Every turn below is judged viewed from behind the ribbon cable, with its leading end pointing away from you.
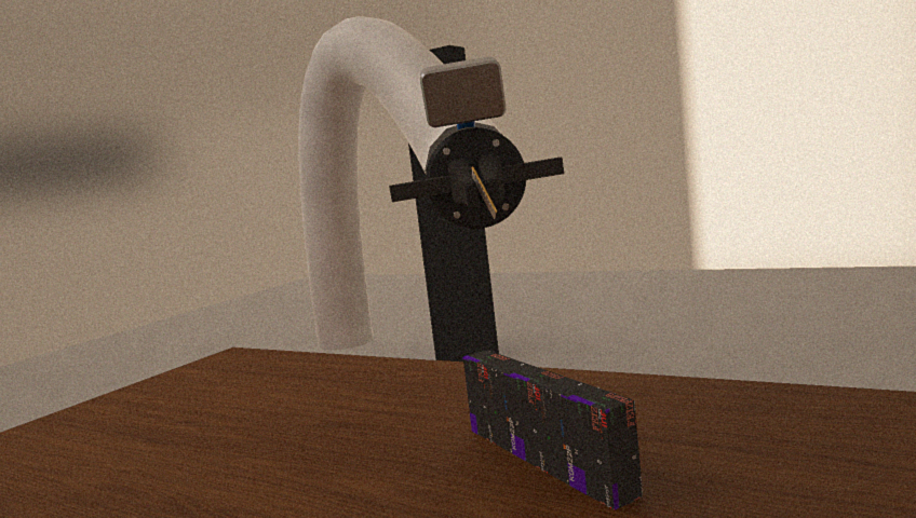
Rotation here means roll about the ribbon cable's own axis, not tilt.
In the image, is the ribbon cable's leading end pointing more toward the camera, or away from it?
toward
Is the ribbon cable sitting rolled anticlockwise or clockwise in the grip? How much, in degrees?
clockwise, 19°
